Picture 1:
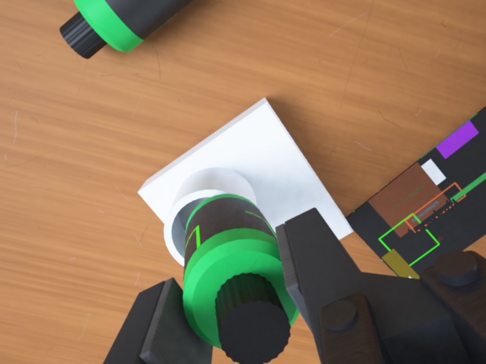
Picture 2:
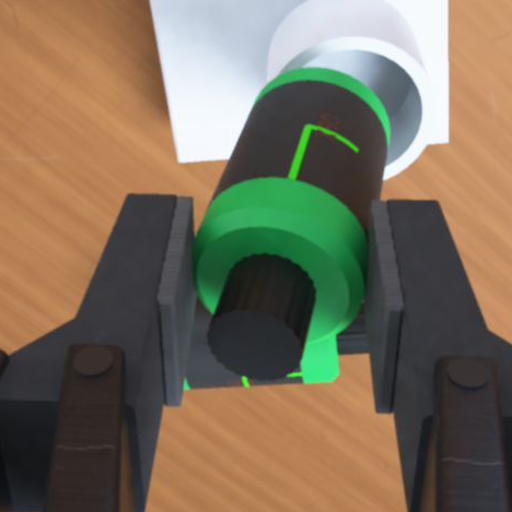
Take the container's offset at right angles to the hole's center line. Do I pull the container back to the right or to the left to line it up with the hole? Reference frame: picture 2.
right
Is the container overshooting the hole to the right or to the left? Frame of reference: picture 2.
left
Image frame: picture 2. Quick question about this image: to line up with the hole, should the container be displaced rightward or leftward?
It should be displaced rightward.
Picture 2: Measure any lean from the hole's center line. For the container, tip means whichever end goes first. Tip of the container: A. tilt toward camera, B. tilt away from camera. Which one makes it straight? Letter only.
B
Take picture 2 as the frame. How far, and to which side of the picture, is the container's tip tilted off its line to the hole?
11° to the right
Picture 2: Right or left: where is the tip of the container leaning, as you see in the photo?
right
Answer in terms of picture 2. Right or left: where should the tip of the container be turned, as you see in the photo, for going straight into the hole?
left
